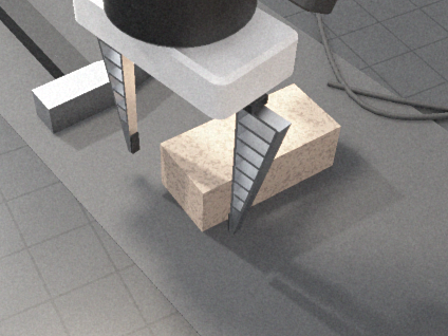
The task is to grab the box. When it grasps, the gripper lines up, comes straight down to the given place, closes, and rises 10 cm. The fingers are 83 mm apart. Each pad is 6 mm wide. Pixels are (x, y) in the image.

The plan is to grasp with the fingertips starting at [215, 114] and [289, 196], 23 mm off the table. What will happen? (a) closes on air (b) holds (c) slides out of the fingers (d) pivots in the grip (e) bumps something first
b
